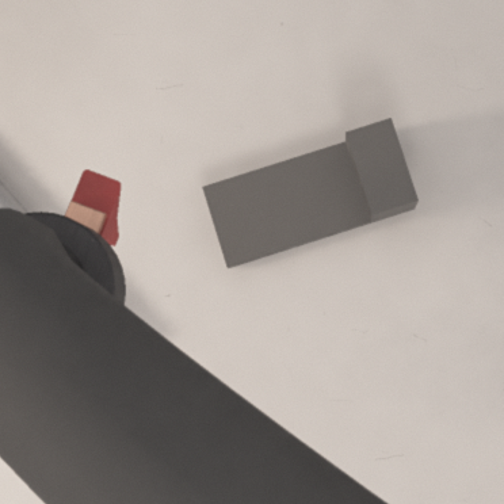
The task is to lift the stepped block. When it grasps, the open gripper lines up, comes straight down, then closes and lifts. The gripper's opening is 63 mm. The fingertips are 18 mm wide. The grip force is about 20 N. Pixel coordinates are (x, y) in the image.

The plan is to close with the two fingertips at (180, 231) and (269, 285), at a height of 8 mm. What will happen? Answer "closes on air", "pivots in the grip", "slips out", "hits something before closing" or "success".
slips out
